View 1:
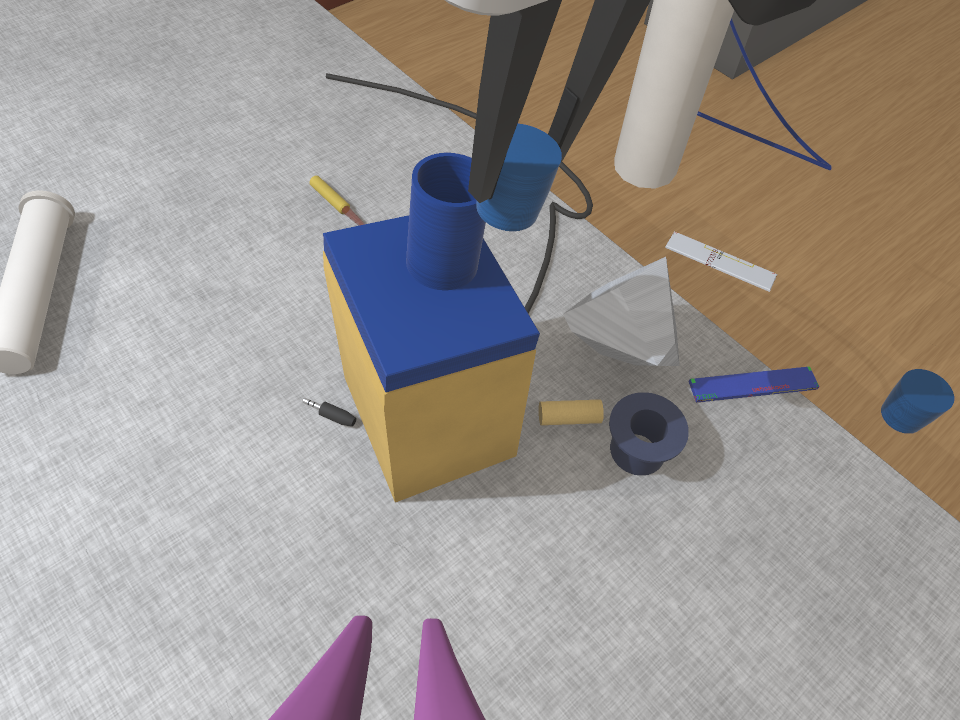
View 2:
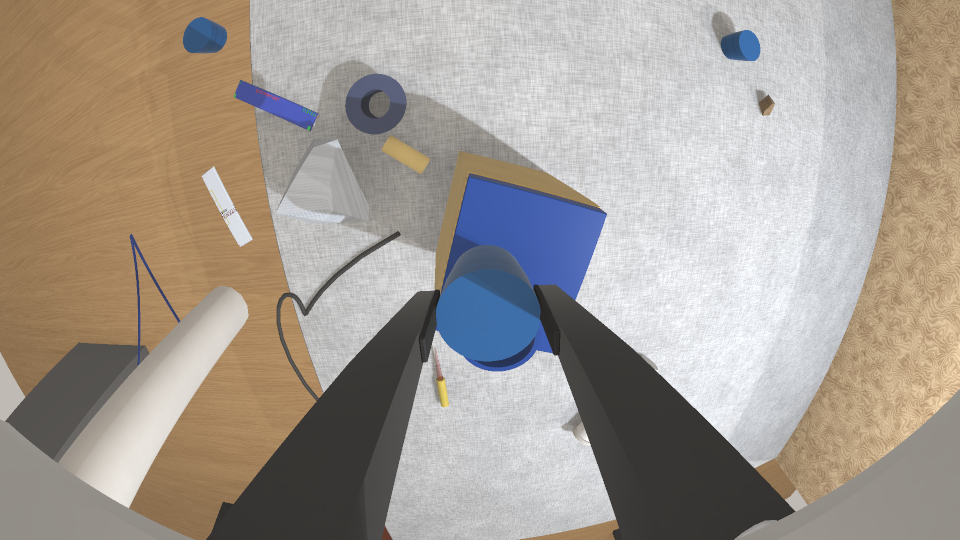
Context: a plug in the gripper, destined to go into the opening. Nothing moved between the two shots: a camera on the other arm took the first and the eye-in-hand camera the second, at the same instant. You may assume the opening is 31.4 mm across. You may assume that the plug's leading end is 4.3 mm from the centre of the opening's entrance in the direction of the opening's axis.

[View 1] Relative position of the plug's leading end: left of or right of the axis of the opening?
right
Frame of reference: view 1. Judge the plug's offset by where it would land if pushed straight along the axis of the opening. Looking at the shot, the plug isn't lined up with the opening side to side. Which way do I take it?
Left
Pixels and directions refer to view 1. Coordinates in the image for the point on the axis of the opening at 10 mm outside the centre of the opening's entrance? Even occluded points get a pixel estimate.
(454, 160)
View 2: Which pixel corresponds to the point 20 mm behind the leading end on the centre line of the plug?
(487, 301)
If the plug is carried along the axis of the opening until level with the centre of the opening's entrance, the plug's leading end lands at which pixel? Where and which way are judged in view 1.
(505, 216)
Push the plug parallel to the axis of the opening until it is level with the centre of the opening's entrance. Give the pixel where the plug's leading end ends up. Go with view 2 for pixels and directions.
(486, 273)
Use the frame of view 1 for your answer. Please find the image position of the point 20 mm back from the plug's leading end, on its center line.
(516, 172)
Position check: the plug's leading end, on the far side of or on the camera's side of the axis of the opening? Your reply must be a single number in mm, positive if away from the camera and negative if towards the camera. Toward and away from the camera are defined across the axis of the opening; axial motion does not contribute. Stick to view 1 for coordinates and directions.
-18.3
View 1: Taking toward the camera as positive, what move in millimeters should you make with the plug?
-18.3 mm
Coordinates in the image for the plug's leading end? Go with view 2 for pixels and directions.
(486, 278)
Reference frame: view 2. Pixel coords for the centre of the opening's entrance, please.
(499, 339)
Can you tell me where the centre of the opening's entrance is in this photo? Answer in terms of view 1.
(452, 178)
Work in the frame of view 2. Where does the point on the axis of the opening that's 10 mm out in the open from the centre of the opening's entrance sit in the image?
(500, 352)
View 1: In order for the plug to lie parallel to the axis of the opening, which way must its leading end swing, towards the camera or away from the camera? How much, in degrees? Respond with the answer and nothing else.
0 degrees
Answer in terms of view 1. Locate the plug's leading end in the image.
(507, 208)
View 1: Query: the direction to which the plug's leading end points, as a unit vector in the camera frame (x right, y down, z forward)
[-0.15, 0.58, 0.80]
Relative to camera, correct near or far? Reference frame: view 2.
Far
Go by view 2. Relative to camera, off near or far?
Near
